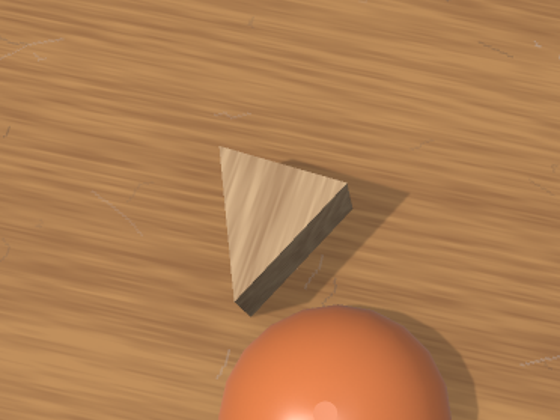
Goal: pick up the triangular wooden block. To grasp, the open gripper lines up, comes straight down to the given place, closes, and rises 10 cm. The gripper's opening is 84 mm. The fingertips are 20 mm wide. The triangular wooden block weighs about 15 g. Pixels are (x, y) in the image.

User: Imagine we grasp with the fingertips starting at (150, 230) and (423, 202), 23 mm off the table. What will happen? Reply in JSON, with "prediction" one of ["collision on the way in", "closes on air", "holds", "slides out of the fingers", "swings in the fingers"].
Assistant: {"prediction": "holds"}
